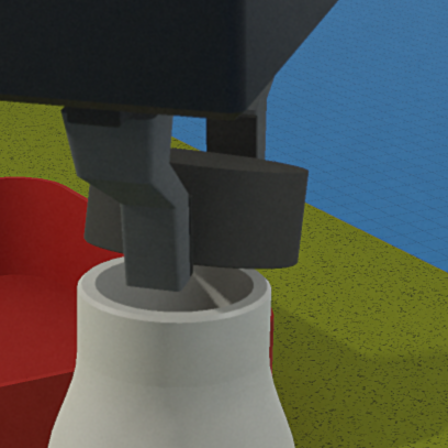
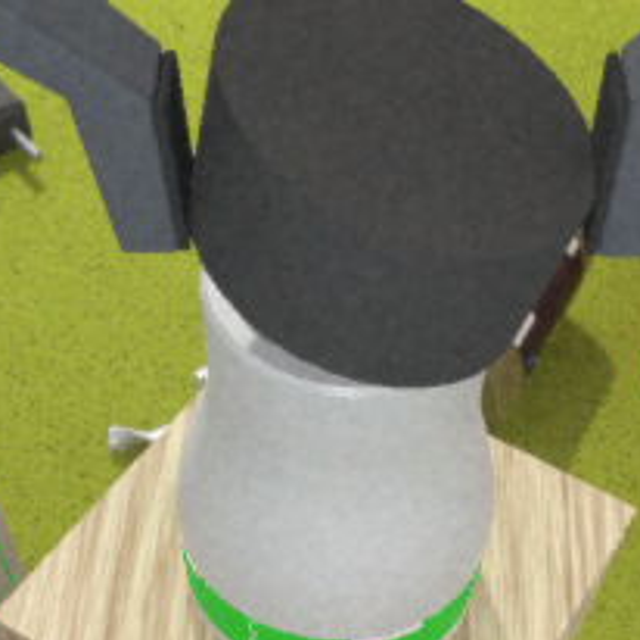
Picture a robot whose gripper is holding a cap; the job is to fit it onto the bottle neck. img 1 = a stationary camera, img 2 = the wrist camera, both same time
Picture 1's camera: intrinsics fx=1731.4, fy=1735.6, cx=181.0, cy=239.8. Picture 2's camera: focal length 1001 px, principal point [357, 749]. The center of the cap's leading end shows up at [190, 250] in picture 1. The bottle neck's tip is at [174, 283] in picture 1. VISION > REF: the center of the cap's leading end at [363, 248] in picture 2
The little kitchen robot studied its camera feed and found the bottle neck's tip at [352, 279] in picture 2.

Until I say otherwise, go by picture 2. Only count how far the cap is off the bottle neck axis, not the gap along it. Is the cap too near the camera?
Yes
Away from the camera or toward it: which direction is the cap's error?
Toward the camera.
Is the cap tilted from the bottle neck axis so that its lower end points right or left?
Left
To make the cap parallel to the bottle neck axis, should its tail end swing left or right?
Left
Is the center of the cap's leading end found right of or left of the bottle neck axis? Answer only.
Right
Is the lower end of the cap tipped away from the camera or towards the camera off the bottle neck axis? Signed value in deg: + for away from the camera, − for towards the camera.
+1
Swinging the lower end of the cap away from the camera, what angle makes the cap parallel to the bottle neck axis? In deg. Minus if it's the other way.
-1
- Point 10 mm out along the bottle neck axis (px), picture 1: [175, 239]
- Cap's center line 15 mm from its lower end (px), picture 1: [198, 180]
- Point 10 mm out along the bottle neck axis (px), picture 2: [356, 212]
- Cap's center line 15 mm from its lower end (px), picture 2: [402, 142]
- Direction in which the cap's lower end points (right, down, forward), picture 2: [-0.29, 0.38, 0.88]
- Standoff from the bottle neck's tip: 7 mm
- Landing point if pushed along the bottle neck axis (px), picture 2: [360, 295]
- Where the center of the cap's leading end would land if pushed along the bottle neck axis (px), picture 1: [190, 283]
